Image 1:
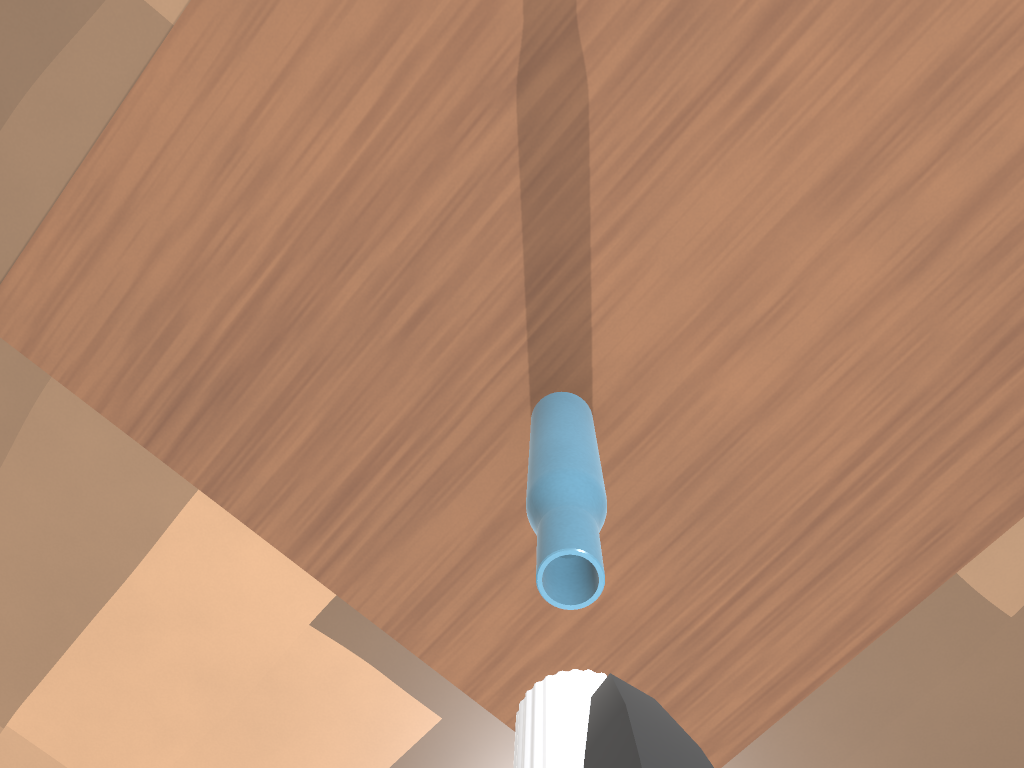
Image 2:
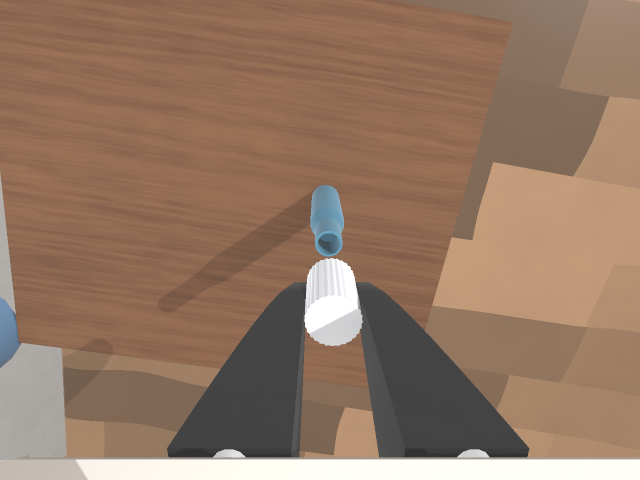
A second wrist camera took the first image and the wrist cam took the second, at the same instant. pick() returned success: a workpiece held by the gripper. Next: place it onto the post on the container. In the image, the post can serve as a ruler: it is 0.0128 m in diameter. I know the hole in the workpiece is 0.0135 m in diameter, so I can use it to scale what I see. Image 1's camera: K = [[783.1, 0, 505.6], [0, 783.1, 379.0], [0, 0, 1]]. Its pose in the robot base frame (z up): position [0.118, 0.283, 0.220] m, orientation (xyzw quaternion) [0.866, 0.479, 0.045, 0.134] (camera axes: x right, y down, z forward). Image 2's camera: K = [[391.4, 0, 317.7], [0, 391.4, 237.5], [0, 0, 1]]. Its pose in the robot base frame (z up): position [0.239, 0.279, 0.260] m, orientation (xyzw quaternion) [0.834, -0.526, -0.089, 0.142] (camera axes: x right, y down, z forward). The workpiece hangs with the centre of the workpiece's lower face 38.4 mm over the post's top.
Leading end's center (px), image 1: (579,723)
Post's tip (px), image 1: (570,580)
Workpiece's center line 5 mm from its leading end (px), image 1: (580,749)
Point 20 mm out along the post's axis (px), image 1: (573,644)
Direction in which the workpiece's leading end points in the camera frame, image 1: [0.05, -0.27, 0.96]
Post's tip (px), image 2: (328,244)
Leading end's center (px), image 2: (330,280)
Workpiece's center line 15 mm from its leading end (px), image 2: (332,299)
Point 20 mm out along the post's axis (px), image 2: (330,260)
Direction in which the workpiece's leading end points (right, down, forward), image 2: [0.00, -0.33, 0.94]
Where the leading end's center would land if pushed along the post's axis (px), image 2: (328,244)
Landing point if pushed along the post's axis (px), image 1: (571,579)

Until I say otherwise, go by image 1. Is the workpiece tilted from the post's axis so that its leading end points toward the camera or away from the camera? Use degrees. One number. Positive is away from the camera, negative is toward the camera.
0.0

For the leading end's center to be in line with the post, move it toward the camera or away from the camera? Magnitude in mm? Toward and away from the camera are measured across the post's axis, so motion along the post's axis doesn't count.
0 mm
